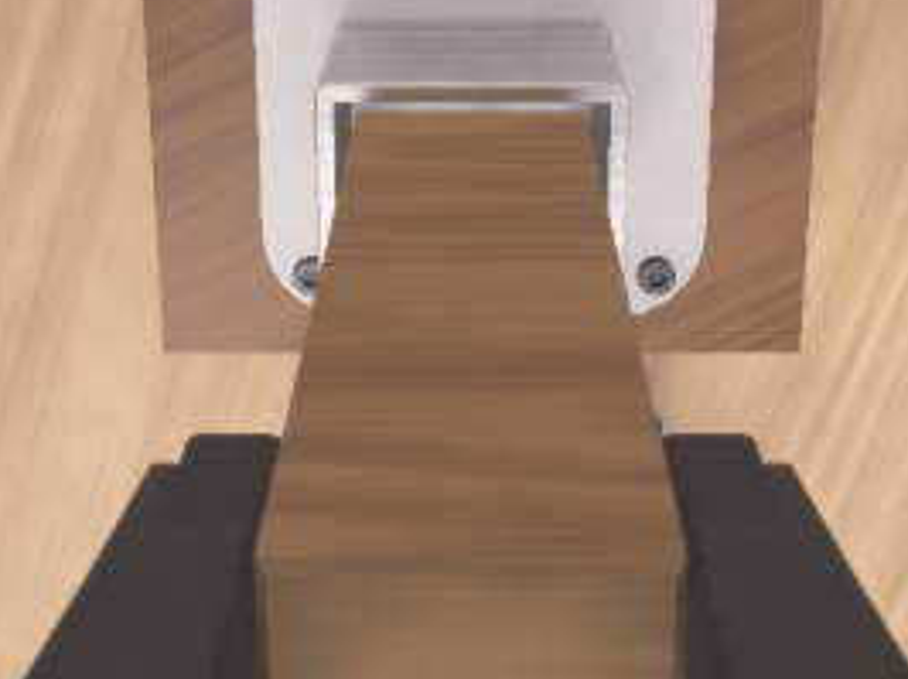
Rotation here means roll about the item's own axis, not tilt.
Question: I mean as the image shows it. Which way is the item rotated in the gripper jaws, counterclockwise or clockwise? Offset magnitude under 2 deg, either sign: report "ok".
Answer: ok

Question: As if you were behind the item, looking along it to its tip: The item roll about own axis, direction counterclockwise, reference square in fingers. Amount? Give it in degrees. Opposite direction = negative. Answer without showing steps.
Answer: 0
